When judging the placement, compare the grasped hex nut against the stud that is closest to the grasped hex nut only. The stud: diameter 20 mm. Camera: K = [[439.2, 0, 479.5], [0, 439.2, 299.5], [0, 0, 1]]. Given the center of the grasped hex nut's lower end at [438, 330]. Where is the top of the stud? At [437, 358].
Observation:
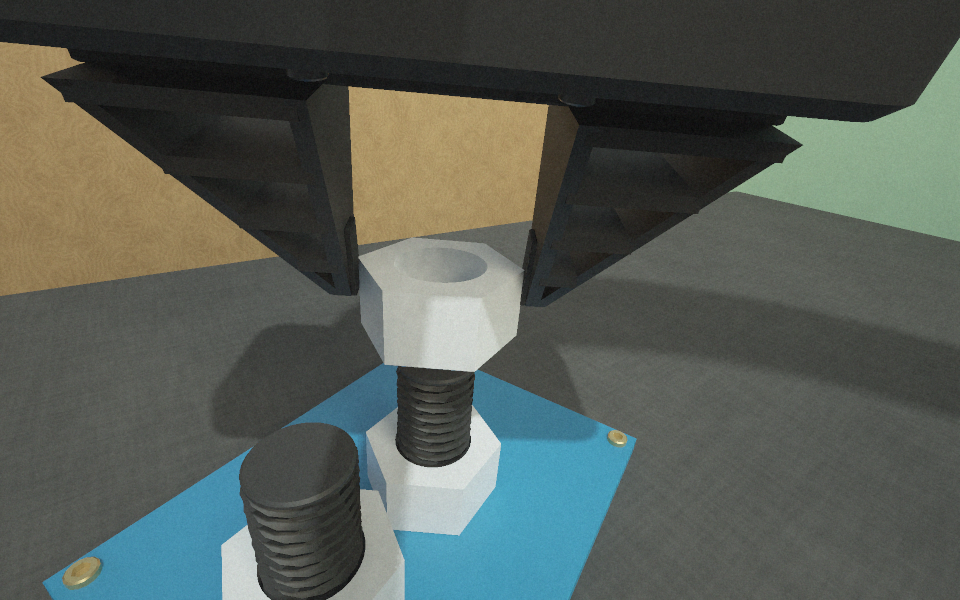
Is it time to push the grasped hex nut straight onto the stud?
Yes. It's lined up and straight, so guide it straight on.
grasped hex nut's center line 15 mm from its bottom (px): [440, 271]
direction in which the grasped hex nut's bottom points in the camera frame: [-0.07, 0.89, 0.44]
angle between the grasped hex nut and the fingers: 13°
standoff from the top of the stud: 8 mm
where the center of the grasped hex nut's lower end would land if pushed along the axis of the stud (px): [437, 358]
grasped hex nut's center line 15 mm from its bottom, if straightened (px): [441, 271]
